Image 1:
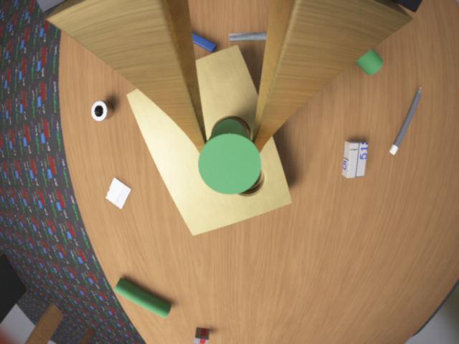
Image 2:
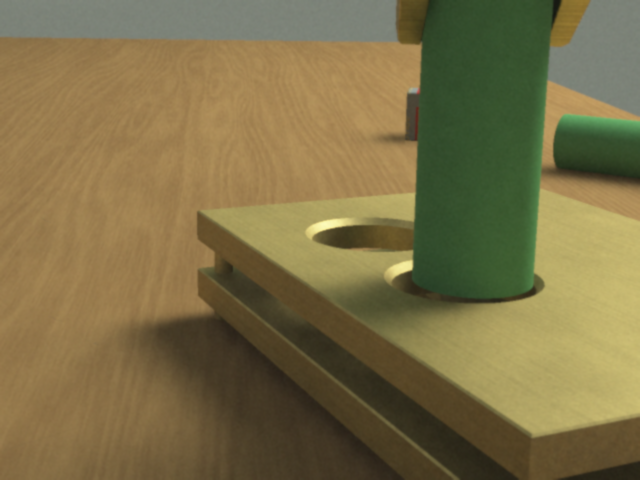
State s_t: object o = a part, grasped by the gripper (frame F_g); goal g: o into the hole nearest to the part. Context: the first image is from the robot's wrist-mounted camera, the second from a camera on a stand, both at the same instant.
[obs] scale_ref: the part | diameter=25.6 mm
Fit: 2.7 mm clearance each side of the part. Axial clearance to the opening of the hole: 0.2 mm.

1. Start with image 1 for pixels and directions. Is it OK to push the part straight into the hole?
Yes. It's lined up and straight, so guide it straight in.
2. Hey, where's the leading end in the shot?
(229,134)
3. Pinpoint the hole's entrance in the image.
(231,135)
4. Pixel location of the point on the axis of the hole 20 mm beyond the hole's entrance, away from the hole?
(231,139)
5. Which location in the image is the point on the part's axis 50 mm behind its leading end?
(229,145)
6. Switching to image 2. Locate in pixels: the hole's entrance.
(463,278)
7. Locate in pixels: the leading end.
(472,280)
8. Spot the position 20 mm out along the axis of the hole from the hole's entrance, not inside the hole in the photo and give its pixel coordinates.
(468,187)
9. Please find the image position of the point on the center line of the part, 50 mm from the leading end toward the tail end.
(485,42)
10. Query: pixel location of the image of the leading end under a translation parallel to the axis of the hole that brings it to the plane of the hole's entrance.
(472,280)
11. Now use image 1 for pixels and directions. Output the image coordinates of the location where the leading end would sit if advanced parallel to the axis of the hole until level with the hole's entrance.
(229,134)
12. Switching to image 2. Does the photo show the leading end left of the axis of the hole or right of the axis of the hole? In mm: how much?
Right, 1.8 mm
